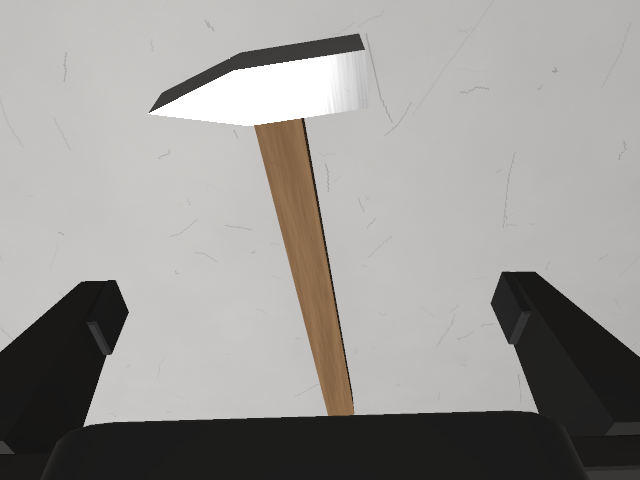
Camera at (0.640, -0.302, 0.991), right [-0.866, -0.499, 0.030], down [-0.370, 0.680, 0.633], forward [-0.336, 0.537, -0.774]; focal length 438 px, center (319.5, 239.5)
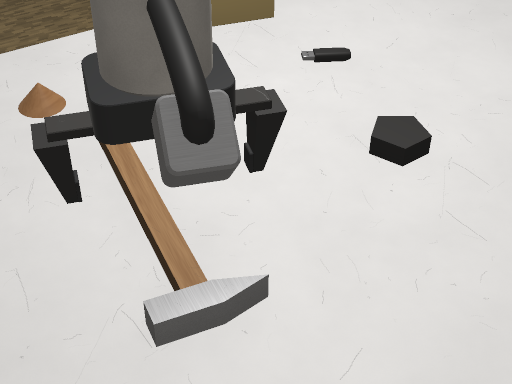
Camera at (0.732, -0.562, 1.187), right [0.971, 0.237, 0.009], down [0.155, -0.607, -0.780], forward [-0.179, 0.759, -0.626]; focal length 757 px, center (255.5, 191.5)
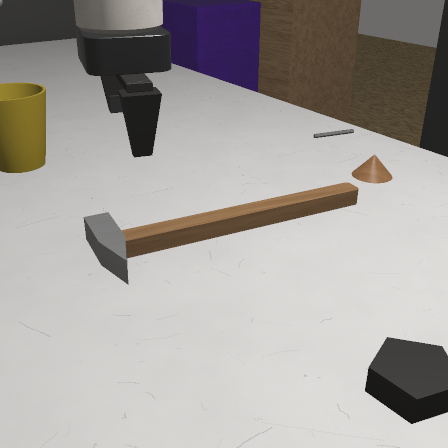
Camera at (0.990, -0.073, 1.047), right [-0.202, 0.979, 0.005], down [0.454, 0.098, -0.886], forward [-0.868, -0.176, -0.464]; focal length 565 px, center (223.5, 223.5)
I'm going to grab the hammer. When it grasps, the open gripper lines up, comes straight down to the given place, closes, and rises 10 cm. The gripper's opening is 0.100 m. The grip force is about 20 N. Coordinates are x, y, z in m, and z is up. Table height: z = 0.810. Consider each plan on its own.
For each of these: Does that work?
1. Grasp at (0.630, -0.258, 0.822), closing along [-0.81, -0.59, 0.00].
No
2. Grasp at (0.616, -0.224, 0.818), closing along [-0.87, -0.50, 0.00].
Yes
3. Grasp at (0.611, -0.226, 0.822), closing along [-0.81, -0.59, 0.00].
Yes
